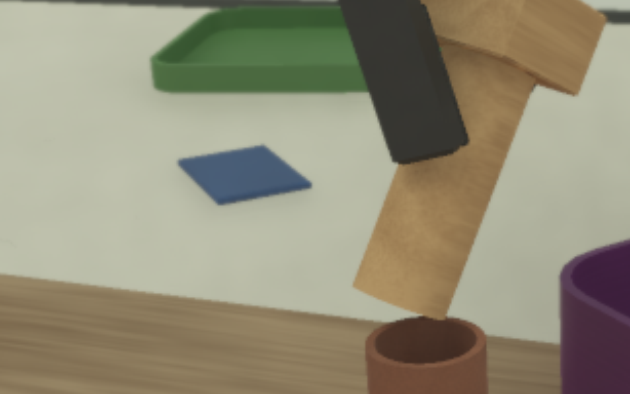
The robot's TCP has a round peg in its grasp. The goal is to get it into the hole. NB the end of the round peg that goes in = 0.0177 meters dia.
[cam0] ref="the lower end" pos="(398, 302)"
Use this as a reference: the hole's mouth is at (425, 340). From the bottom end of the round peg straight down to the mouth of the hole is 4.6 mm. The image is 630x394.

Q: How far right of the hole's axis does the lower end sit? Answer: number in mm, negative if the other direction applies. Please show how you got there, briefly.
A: Lower end at (398, 302), hole at (425, 340)
Gap along the axis ≈ 4.6 mm
Pushed straight in, it lands at (399, 326)
Its miss has a component of 24.7 px left
Scale that way ≈ 5.61 px/mm
Offset = 24.7 / 5.61 = 4.4 mm
=> -4.4
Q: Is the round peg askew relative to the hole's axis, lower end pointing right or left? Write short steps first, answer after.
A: Lower end at (398, 302)
50 mm back along its center line: (497, 43)
If it were straight, that would be at (381, 29)
The difference has a component of 117.5 px right
At about 5.76 px/mm, that's 117.5 / 5.76 = 20.4 mm
Its top leans asin(20.4 / 50) = 24° that way, so its lower end points left
=> Left
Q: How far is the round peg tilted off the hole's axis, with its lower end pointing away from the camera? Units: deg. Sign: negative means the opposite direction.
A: -19
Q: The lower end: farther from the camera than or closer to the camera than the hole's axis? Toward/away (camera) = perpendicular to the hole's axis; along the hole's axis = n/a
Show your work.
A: Lower end at (398, 302), hole at (425, 340)
Gap along the axis ≈ 4.6 mm
Pushed straight in, it lands at (399, 326)
Its miss has a component of 16.4 px farther from the camera
Scale that way ≈ 2.36 px/mm
Offset = 16.4 / 2.36 = 6.9 mm
=> Farther
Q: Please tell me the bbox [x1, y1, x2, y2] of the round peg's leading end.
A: [352, 285, 444, 320]
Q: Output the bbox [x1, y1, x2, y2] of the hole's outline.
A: [374, 319, 476, 363]
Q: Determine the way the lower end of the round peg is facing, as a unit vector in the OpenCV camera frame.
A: [-0.36, 0.93, 0.01]
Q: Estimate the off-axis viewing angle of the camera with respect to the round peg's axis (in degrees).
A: 85°
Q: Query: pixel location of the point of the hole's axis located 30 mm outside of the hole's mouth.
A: (416, 180)
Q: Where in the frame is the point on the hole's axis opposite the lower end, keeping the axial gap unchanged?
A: (424, 317)
